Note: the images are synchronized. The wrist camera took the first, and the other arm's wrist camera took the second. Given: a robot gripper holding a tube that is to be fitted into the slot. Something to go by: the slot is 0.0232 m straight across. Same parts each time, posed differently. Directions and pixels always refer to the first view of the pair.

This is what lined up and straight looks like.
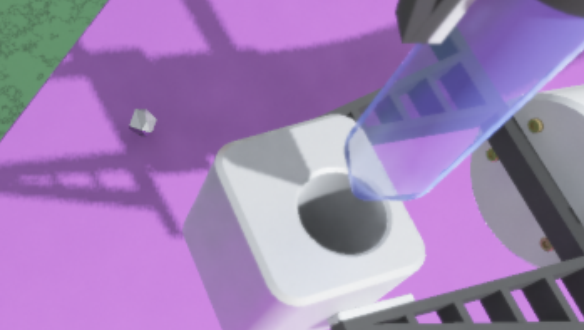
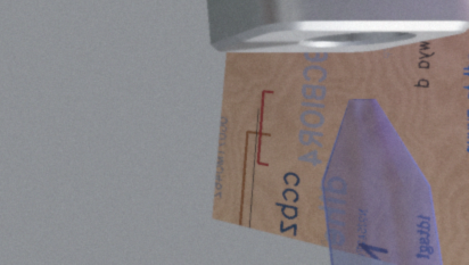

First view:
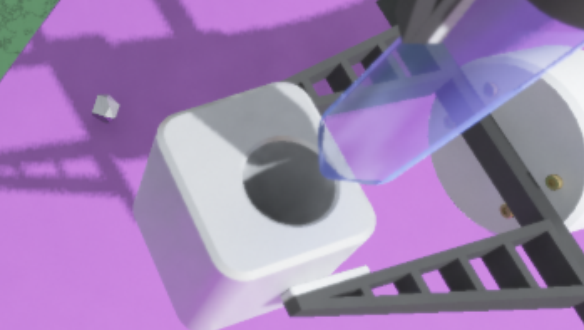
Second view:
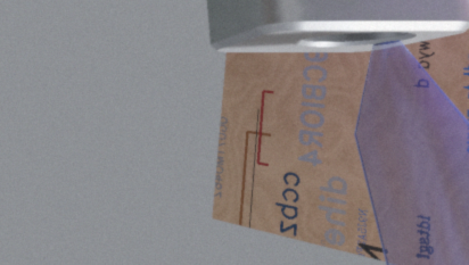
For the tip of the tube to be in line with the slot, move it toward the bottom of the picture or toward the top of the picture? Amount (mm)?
Down, 2 mm
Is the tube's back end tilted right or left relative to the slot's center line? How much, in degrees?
Right, 4°
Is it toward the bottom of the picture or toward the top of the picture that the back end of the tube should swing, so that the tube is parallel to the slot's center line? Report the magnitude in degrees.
Up, 4°
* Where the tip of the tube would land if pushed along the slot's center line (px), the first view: (327, 172)
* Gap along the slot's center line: 2 mm
